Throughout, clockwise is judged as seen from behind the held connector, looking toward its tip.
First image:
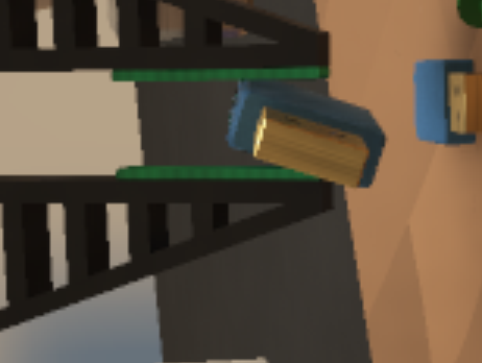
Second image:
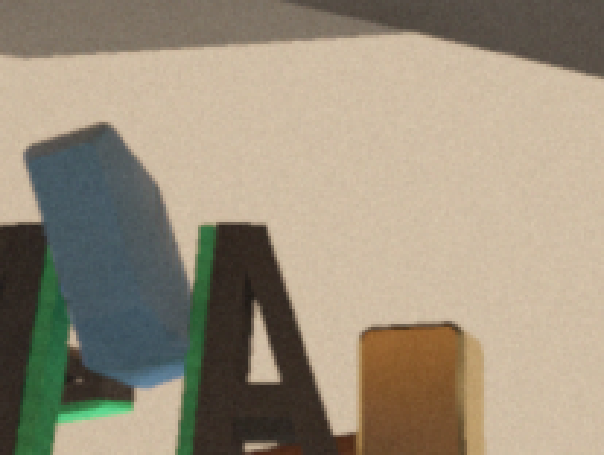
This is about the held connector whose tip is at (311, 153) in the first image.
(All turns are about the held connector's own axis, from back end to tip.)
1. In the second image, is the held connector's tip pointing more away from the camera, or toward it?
Away
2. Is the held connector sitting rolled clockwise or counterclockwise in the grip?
Counterclockwise
